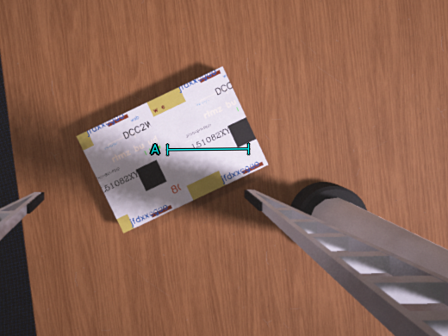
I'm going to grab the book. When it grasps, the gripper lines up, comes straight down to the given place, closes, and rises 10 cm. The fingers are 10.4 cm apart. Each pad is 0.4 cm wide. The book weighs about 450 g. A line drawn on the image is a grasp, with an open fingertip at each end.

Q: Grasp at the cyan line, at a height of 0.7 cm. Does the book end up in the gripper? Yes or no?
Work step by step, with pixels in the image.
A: Open fingertips: [167, 149] and [248, 148]
Way in: a finger hits the book at [254, 152].
Answer: No
